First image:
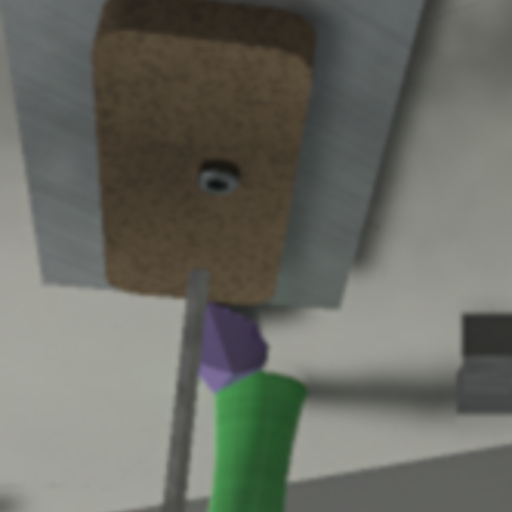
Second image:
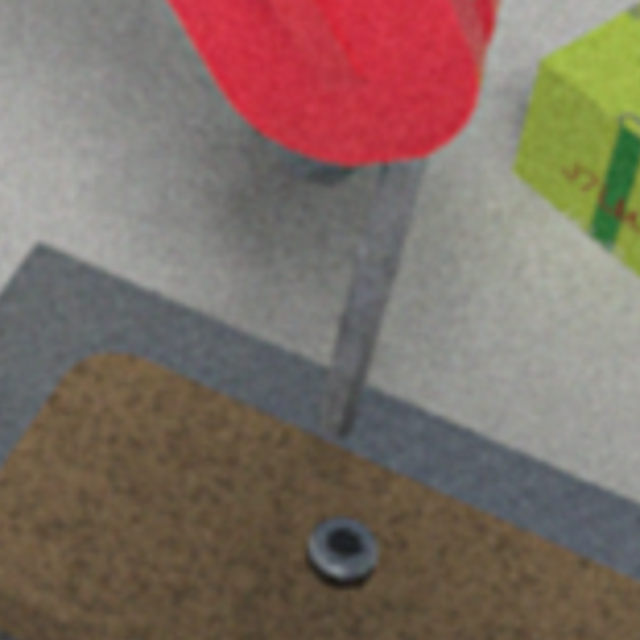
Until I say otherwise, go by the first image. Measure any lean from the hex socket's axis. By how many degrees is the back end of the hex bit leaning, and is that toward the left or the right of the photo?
2°, toward the right.

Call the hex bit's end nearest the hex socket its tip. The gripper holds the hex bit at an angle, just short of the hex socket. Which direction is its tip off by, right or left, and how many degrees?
Left, 2 degrees

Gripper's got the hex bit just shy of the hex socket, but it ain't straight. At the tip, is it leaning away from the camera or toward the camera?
Toward

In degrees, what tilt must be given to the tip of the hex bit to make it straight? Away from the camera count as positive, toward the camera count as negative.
+2°

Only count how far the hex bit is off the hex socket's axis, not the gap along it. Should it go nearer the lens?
No

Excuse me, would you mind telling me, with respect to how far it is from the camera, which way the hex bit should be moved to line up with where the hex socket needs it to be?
Farther from the camera
